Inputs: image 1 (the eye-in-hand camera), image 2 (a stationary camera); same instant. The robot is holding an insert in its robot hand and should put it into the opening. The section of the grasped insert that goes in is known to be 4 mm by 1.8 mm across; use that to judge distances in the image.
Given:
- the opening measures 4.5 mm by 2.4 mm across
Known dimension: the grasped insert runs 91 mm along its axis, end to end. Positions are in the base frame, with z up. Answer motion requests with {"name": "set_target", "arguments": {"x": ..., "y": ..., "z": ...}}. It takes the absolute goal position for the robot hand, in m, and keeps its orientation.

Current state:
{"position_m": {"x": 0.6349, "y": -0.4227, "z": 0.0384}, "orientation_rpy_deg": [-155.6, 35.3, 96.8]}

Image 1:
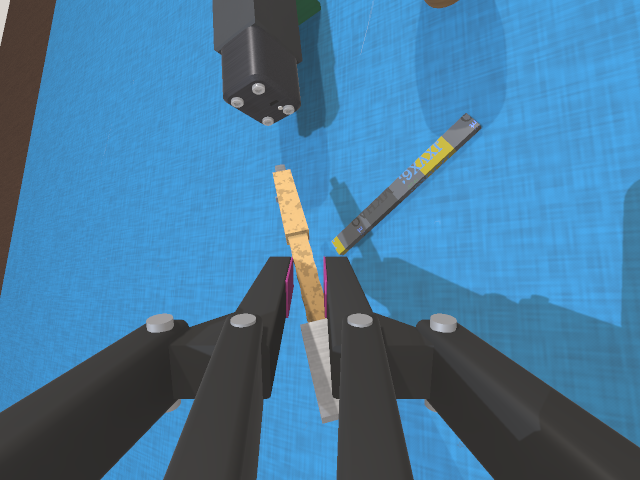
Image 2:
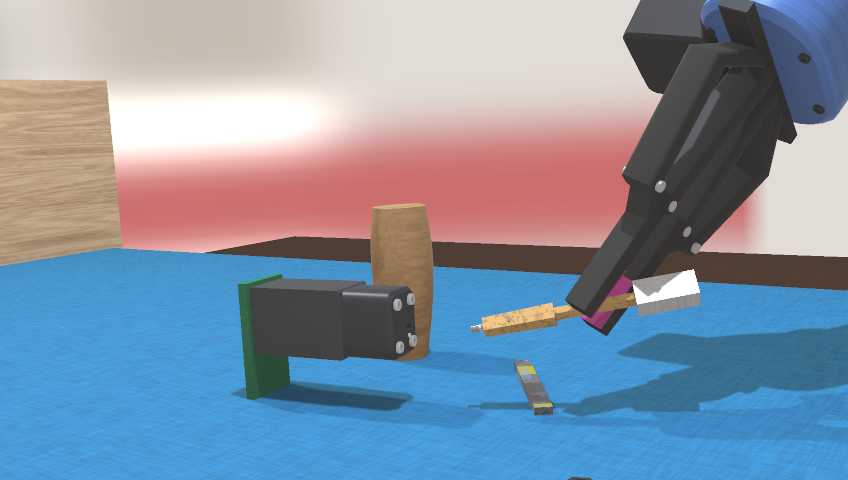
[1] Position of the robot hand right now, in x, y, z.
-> {"x": 0.6349, "y": -0.4227, "z": 0.0384}
